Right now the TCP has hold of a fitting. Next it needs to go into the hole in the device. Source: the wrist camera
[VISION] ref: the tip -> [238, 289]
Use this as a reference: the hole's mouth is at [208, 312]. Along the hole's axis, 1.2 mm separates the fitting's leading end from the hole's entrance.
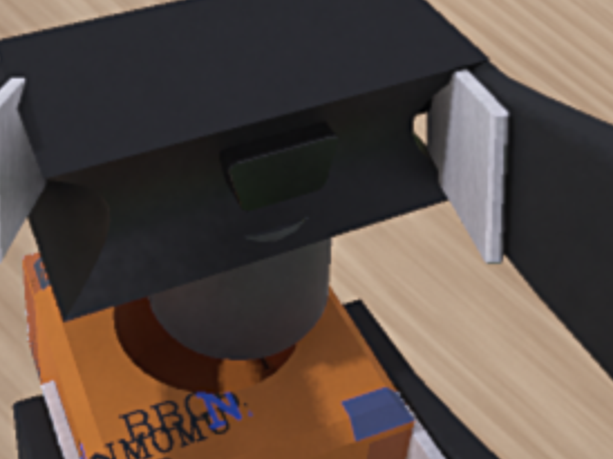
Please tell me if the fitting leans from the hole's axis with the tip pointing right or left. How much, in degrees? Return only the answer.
3.6 degrees right
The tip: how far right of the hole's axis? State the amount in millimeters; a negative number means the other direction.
4.0
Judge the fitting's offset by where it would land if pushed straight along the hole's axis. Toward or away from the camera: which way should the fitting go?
Toward the camera
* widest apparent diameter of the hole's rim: 189 px
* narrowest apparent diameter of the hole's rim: 149 px
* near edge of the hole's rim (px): [201, 393]
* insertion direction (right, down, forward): [-0.06, 0.85, 0.53]
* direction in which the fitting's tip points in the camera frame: [0.01, 0.85, 0.53]
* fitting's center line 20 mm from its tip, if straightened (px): [247, 183]
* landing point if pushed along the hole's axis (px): [237, 295]
